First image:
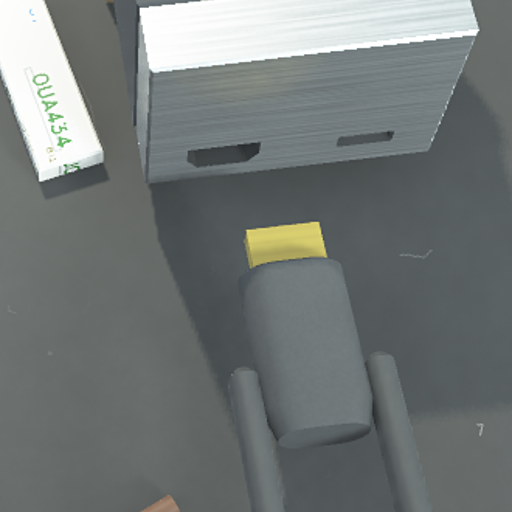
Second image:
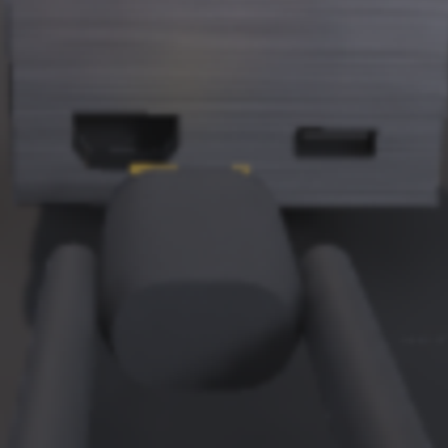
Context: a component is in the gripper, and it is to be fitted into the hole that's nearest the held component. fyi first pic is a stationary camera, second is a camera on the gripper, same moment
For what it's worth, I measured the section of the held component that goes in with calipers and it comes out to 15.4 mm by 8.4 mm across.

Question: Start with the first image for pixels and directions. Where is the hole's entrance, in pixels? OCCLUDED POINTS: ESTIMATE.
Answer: (223, 155)

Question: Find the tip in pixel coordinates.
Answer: (280, 234)

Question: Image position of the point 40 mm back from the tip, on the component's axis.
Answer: (319, 412)

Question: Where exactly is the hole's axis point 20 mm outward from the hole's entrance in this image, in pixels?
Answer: (238, 238)

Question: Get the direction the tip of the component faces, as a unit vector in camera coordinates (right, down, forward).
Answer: [-0.09, -0.84, 0.53]

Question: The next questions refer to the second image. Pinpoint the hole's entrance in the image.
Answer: (125, 141)

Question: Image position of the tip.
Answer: (189, 195)

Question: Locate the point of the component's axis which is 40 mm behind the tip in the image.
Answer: (202, 316)

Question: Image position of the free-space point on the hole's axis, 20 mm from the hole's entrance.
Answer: (122, 191)

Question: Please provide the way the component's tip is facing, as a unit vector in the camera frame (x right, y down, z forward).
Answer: [-0.02, -0.30, 0.95]

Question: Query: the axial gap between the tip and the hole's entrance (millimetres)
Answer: 19.8 mm

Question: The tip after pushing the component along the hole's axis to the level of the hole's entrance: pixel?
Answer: (185, 146)

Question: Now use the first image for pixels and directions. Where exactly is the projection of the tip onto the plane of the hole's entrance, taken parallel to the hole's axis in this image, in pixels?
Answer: (263, 151)

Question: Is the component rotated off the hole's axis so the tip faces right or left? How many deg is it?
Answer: Left, 1°

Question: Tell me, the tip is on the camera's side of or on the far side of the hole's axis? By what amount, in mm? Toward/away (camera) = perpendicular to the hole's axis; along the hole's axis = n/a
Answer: Far side, 2.0 mm

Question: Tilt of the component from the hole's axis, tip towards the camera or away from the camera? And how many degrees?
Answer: Away, 4°

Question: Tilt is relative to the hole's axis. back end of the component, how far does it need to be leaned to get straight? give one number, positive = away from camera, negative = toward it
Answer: +4°

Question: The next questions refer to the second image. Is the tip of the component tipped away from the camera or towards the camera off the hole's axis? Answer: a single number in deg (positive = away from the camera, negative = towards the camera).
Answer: 4

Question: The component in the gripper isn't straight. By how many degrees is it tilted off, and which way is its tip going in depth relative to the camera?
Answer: 4°, tip away from the camera
